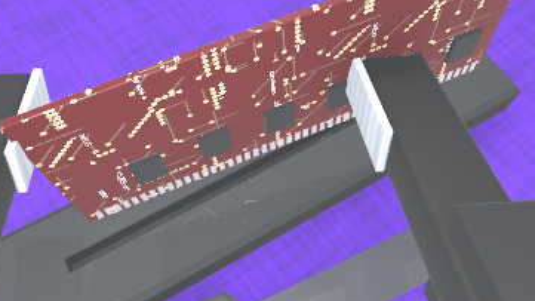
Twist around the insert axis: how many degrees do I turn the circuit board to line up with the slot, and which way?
8°, counterclockwise
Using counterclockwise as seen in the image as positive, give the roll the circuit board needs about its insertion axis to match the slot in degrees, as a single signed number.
8
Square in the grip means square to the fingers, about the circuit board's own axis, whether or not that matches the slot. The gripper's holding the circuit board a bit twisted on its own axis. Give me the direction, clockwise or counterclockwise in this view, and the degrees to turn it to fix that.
Clockwise, 17°
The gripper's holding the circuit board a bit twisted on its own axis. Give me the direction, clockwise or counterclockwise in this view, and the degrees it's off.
Counterclockwise, 17°
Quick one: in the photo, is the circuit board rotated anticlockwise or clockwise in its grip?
It's rotated anticlockwise in its grip.
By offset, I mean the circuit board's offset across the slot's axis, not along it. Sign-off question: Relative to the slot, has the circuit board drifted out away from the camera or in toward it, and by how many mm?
Out away from the camera, 2.6 mm
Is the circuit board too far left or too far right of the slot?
right
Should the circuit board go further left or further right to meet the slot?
left
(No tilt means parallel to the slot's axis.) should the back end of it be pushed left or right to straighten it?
right
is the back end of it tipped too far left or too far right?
left
